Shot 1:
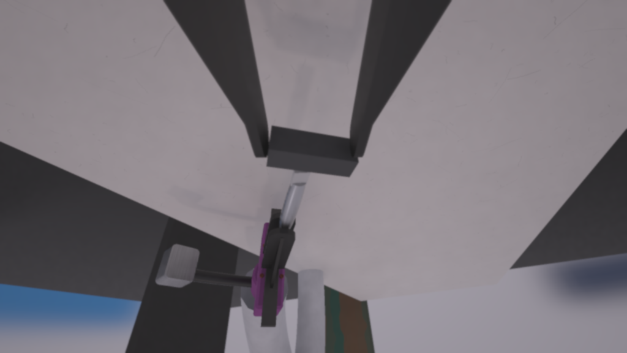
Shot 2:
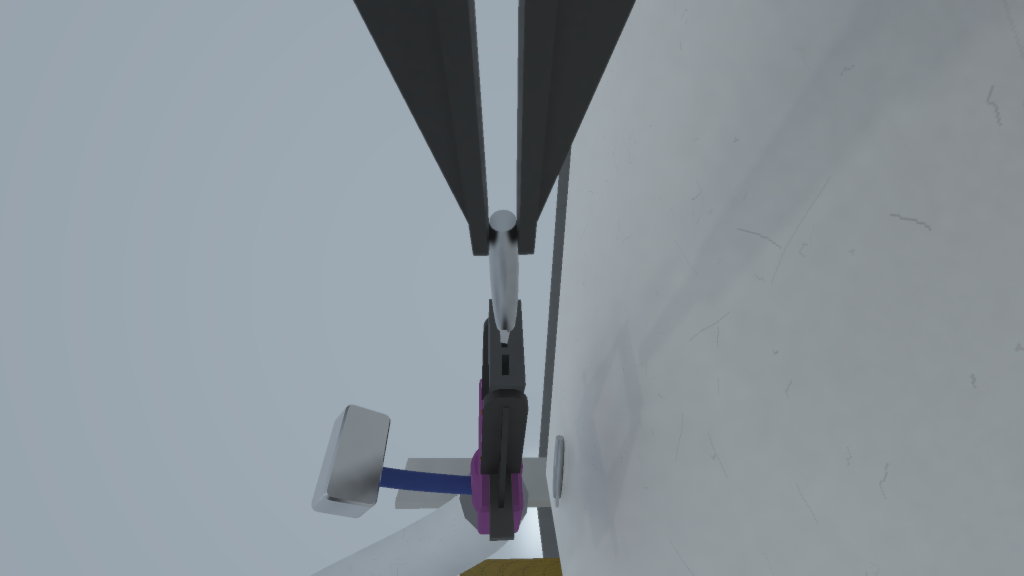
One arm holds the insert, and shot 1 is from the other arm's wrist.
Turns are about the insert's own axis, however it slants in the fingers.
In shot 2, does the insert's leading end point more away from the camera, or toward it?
Away
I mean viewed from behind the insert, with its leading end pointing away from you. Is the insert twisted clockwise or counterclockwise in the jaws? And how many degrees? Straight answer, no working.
12.0° clockwise
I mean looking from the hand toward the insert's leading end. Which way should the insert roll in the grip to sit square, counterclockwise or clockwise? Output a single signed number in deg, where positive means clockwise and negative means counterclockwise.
-12.0
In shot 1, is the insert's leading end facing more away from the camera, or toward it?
Toward
